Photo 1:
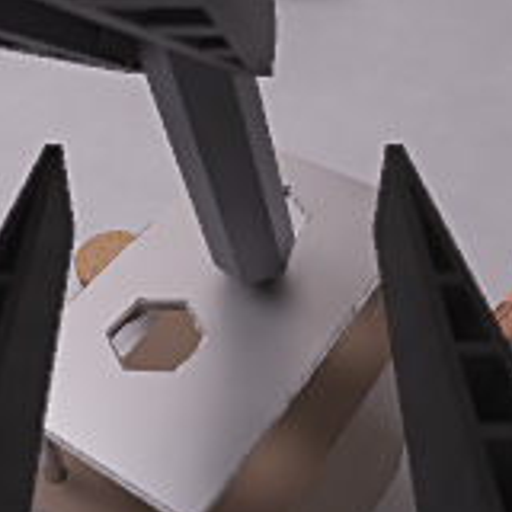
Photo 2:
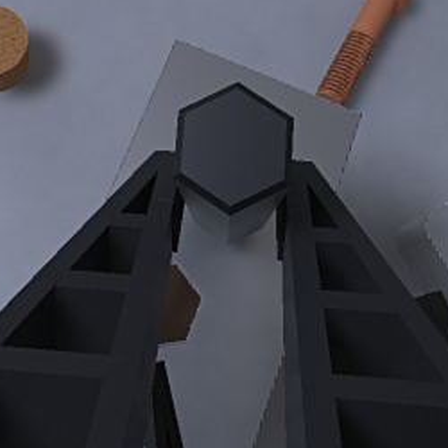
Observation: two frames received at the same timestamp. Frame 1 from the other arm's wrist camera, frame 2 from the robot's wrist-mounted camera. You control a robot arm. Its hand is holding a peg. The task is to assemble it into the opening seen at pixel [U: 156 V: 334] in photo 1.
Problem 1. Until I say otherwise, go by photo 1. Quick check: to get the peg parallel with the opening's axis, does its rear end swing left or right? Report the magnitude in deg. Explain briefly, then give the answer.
Bottom at (255, 255)
30 mm back along its center line: (225, 154)
If it were straight, that would be at (250, 144)
The difference has a component of 26.5 px left
At about 5.39 px/mm, that's 26.5 / 5.39 = 4.9 mm
Its rear end leans asin(4.9 / 30) = 9° that way, so its bottom points right
So: 9 deg right
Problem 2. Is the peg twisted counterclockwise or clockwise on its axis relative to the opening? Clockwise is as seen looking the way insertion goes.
counterclockwise
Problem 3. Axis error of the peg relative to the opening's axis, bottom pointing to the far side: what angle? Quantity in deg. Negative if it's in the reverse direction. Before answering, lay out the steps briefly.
If it were straight, the peg would be seen about 43° from end-on
It's seen about 40° from end-on
Its rear end leans 43 - 40 = 3° to the near side, so its bottom points to the far side
So: 3
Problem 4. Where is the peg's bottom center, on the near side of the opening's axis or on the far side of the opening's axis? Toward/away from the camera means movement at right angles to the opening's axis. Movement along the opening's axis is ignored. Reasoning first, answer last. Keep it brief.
Bottom at (255, 255), opening at (156, 334)
Gap along the axis ≈ 3.3 mm
Pushed straight in, it lands at (256, 265)
Its miss has a component of 56.8 px to the far side
Scale that way ≈ 3.7 px/mm
Offset = 56.8 / 3.7 = 15.4 mm
So: far side
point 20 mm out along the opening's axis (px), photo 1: (144, 266)
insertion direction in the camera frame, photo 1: [0.06, 0.71, 0.70]
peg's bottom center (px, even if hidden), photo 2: (230, 206)
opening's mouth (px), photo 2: (160, 304)
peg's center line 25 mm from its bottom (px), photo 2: (230, 196)
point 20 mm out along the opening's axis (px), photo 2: (166, 296)
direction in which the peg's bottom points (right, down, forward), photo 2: [0.03, 0.29, 0.96]
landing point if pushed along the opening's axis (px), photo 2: (228, 209)
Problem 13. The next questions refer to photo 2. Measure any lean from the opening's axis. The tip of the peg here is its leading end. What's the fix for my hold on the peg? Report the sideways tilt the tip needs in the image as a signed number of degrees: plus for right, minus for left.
-8°
